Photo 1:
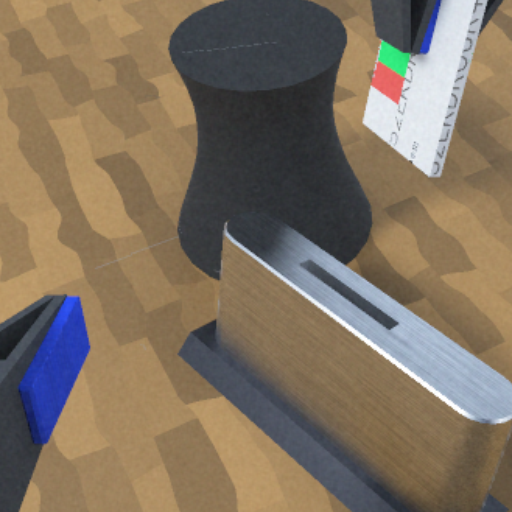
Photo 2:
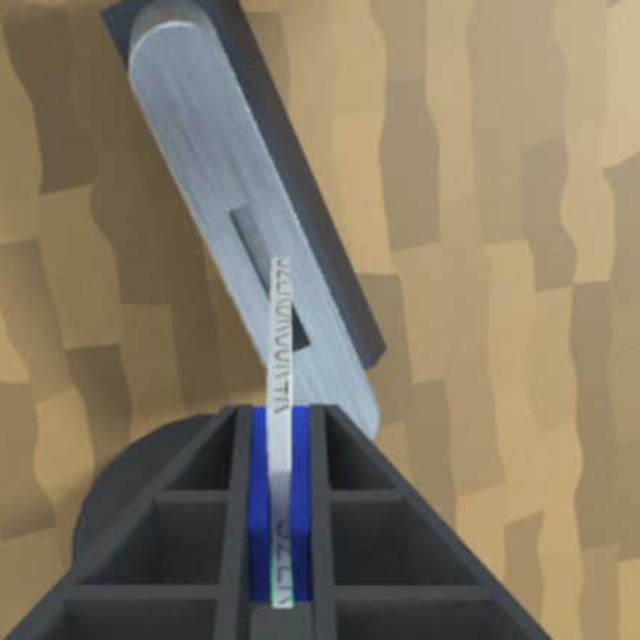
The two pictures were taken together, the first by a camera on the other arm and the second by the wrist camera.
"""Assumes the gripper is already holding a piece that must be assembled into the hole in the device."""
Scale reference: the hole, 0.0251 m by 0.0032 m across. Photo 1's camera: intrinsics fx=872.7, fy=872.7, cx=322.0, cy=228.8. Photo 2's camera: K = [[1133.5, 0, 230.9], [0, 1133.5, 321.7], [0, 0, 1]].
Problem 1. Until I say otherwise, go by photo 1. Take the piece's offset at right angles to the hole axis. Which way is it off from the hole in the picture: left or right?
Right

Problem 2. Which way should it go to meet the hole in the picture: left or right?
Left

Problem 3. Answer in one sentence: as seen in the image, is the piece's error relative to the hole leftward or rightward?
Its error is rightward.

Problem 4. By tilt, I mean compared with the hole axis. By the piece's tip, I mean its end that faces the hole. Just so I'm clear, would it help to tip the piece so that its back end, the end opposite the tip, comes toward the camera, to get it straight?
Yes

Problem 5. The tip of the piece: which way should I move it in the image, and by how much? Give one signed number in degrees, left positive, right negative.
-2.0°

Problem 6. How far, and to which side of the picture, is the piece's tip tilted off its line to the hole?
2.0° to the left

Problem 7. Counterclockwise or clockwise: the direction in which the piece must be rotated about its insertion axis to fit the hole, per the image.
counterclockwise

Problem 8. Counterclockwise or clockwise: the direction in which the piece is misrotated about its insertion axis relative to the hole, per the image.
clockwise

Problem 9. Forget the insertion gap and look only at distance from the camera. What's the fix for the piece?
Move it away from the camera.

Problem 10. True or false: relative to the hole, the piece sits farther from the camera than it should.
False
